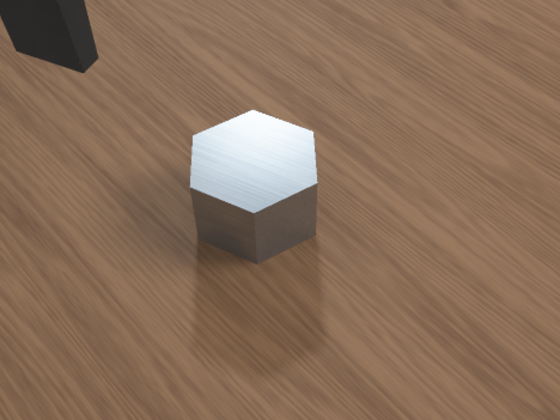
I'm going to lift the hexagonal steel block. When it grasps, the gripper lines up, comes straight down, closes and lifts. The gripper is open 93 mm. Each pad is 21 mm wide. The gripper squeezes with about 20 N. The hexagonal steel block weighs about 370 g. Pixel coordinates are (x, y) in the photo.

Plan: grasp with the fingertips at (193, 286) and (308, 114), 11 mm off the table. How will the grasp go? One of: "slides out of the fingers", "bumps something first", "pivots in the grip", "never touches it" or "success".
success
